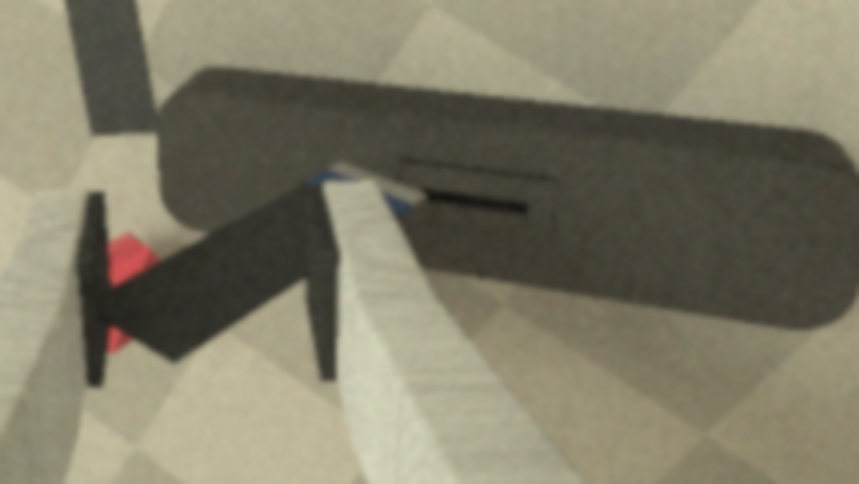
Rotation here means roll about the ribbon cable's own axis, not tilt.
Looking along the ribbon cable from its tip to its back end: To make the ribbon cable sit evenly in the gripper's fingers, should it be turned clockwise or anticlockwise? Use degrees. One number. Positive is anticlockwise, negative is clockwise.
-7

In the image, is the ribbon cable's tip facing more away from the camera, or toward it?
away

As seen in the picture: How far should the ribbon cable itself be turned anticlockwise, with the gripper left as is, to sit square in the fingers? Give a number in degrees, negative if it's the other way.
7

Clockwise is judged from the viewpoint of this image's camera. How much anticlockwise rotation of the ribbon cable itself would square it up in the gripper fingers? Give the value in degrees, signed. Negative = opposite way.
7

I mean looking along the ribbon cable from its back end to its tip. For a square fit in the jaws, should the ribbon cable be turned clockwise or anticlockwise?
anticlockwise
